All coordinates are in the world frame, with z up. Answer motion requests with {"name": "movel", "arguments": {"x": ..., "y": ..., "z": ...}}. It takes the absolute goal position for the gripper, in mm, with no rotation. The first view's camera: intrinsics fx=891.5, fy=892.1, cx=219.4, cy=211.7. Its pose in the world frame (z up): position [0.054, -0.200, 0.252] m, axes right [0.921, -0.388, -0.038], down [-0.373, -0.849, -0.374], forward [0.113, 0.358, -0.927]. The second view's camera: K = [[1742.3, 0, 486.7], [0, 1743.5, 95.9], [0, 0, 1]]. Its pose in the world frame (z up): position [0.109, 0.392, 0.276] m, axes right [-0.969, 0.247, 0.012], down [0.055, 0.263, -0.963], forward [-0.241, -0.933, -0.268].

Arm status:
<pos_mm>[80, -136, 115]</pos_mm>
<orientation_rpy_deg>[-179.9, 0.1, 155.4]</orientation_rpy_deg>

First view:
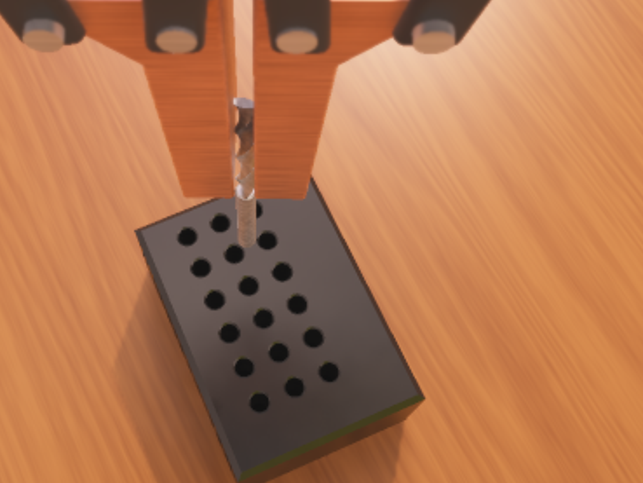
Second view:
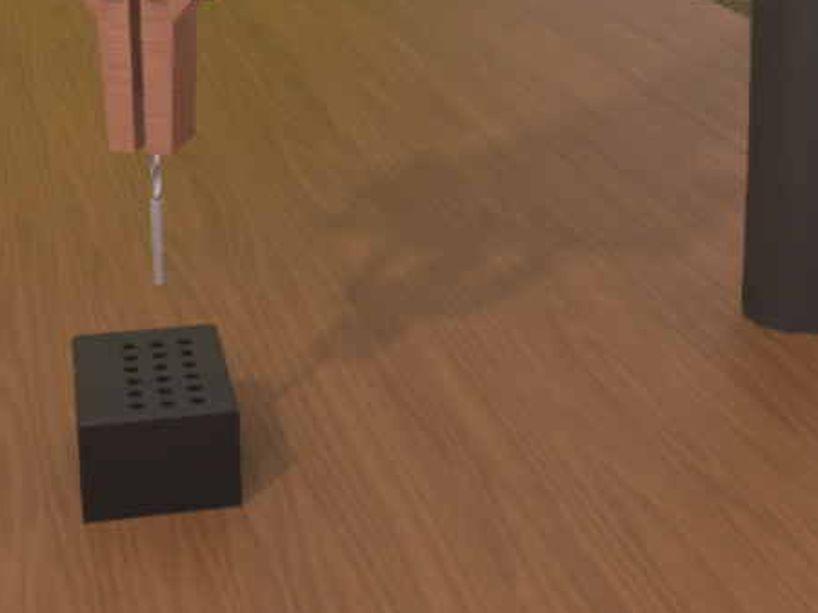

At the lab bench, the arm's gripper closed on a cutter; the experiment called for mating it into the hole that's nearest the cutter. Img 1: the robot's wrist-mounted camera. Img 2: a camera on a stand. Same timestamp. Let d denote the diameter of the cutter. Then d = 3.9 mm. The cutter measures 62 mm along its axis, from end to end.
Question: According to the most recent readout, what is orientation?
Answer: [-179.9, 0.1, 155.4]

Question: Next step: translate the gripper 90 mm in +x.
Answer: {"name": "movel", "arguments": {"x": 170, "y": -136, "z": 115}}
